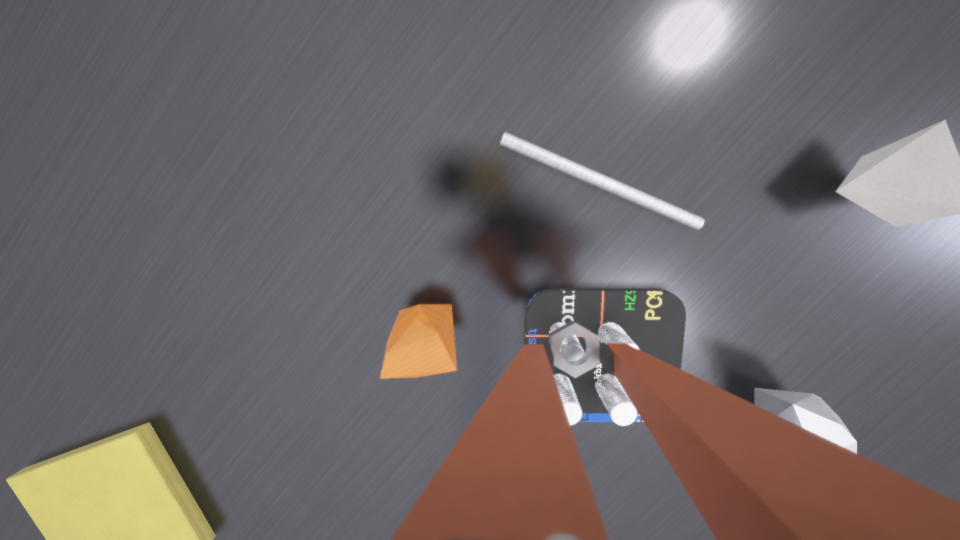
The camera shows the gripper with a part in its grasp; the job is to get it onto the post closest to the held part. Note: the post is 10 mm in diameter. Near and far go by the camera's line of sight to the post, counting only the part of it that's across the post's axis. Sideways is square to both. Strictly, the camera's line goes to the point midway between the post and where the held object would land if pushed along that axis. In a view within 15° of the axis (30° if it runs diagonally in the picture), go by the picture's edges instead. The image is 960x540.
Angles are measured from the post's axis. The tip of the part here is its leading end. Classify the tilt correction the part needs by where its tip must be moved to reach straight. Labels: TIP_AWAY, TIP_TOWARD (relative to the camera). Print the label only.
TIP_TOWARD
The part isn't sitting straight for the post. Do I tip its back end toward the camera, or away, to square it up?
Away
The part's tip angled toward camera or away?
away
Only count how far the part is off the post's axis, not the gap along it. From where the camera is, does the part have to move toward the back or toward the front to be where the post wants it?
back
